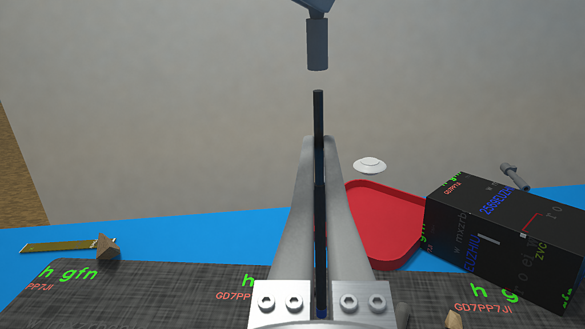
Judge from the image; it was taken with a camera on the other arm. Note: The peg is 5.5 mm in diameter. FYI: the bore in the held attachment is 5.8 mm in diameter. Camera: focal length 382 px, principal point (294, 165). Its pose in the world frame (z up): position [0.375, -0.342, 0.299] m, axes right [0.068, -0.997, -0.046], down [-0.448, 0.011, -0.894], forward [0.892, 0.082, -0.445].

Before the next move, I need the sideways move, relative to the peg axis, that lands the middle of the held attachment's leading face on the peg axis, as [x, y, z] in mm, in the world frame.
[0.0, 0.0, 0.0]
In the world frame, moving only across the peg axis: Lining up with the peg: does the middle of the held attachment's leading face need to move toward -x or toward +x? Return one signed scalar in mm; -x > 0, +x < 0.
0.0
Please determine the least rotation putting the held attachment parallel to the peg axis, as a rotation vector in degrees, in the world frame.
[0, 0, 0]
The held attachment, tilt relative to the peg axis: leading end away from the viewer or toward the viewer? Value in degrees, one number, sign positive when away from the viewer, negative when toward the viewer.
0
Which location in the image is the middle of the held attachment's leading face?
(317, 68)
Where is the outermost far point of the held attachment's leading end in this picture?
(317, 66)
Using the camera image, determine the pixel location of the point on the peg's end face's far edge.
(318, 89)
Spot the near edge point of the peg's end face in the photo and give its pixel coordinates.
(318, 92)
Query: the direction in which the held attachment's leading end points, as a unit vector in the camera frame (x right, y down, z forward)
[0.04, 0.90, 0.43]
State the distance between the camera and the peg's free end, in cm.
20.8 cm
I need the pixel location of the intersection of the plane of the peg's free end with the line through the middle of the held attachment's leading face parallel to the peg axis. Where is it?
(318, 90)
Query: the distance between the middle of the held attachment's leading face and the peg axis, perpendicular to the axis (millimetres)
0.0
